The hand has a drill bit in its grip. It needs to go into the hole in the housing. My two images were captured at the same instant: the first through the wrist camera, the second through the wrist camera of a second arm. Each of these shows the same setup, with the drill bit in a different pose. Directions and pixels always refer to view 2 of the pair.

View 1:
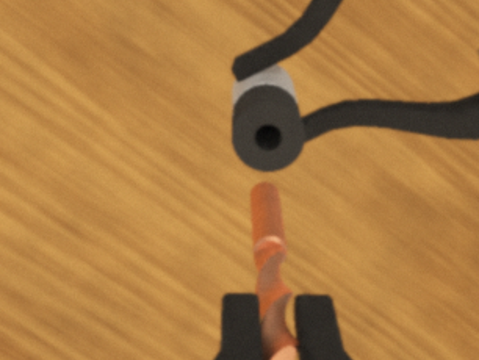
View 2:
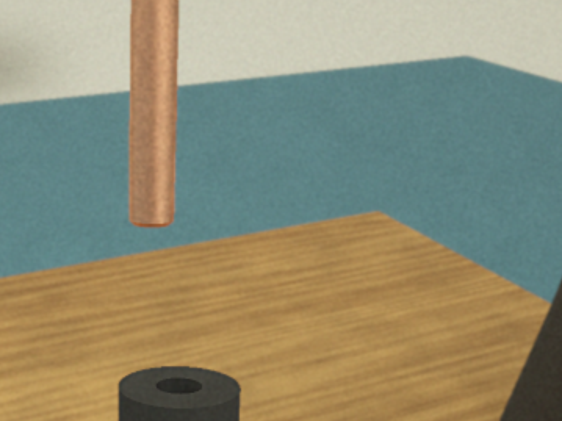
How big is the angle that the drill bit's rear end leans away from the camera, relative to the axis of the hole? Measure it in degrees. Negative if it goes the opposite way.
-1
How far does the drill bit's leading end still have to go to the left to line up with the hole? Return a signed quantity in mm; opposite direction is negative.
-4.8
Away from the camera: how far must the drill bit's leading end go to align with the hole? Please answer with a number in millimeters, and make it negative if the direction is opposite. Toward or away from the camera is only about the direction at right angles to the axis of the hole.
-4.0
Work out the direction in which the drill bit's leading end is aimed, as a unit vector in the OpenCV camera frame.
[-0.01, 0.94, 0.34]
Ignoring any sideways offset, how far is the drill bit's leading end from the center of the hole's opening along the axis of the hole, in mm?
24.7 mm

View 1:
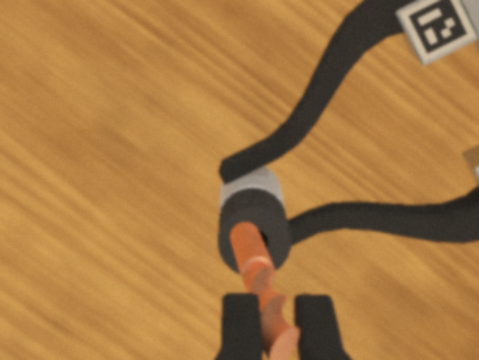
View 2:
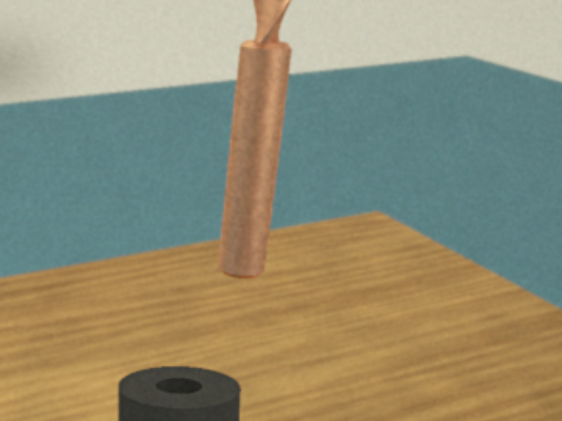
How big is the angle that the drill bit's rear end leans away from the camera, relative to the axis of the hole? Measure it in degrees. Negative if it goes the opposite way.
-6
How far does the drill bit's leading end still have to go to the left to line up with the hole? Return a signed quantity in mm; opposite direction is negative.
8.8
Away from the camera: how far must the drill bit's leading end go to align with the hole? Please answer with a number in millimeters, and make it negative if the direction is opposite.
0.5
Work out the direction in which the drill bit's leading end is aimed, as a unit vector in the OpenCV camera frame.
[-0.05, 0.90, 0.43]
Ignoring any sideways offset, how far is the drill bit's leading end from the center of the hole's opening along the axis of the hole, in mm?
18.5 mm

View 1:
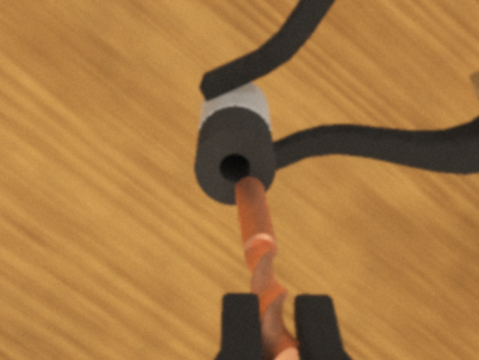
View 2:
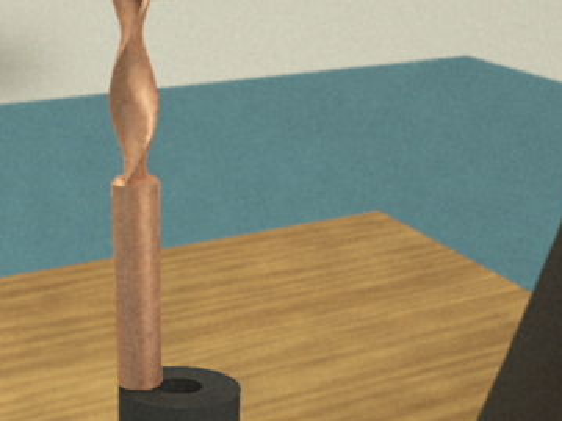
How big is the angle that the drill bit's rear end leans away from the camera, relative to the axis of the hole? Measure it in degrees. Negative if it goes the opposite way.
-3
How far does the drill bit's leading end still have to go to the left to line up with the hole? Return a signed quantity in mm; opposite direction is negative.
-6.2
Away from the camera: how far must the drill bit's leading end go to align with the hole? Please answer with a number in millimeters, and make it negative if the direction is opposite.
1.0
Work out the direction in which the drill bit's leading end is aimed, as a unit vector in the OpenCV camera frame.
[0.03, 0.92, 0.38]
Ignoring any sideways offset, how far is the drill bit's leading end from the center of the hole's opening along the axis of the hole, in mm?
0.3 mm

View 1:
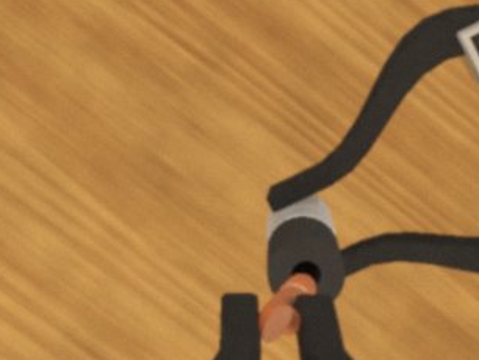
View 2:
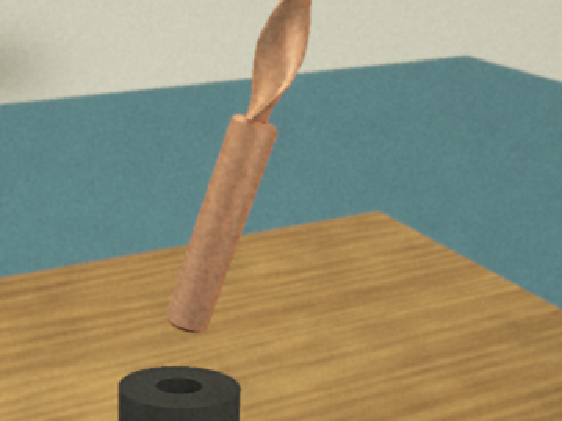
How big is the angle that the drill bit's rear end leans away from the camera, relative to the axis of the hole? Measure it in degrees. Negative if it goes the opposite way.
-2
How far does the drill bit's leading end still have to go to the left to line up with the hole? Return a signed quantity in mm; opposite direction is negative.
0.7
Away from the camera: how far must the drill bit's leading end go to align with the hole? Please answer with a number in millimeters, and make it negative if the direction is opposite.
-1.3
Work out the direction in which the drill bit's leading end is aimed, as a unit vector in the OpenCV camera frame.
[-0.29, 0.89, 0.36]
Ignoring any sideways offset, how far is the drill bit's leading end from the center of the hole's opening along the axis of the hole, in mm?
9.4 mm

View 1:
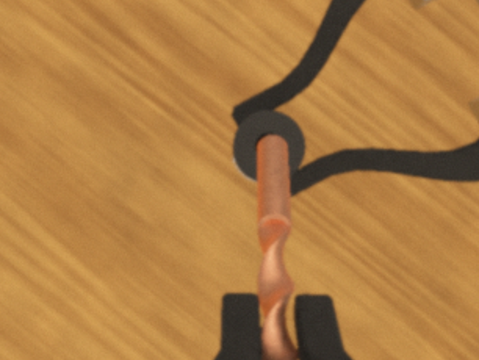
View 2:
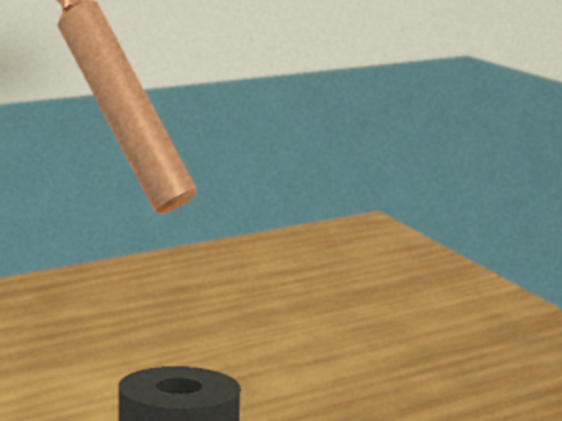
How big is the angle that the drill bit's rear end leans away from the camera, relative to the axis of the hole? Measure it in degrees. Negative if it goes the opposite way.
17
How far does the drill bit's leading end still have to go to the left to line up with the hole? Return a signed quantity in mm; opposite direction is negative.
-0.8
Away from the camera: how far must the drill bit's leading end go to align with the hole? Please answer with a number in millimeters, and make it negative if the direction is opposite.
-1.0
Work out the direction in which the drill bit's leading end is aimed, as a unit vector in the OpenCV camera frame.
[0.47, 0.88, 0.01]
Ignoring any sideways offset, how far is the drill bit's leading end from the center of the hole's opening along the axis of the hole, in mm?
28.2 mm

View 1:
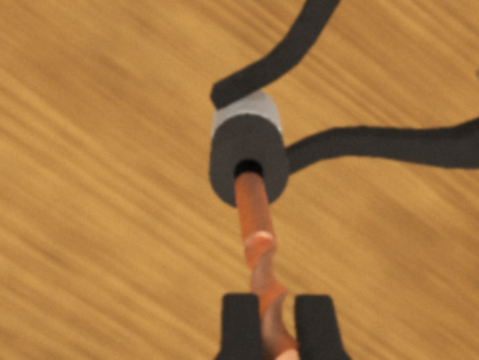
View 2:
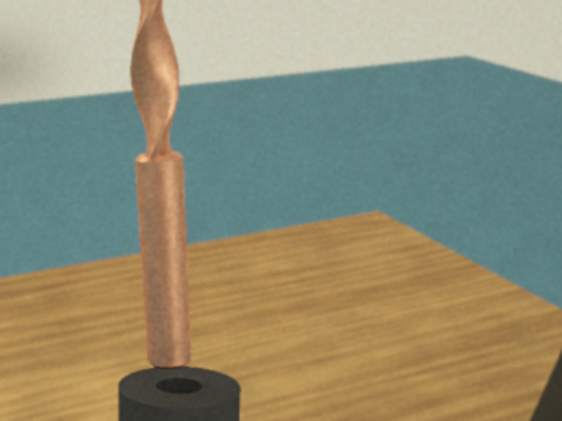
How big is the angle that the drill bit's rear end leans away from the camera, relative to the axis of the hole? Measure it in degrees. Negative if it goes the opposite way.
-2
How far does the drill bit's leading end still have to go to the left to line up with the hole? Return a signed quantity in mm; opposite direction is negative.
-1.6
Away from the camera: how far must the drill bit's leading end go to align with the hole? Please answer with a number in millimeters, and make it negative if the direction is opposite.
-0.8
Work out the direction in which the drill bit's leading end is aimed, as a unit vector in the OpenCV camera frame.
[0.07, 0.93, 0.36]
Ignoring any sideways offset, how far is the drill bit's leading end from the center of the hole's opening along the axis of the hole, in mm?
3.4 mm
